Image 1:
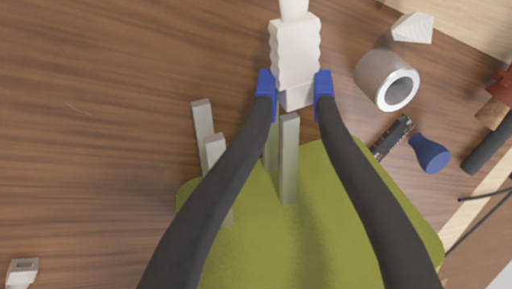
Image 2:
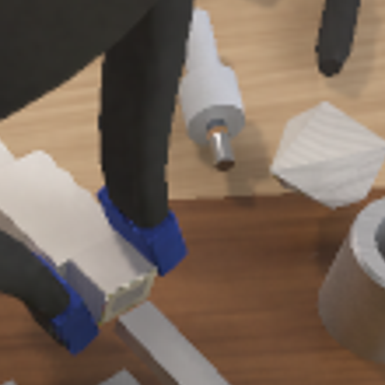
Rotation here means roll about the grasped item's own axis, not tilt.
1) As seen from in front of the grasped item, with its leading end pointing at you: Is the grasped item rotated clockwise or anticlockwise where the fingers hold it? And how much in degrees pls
28.8° clockwise
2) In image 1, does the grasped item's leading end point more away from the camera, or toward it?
Away
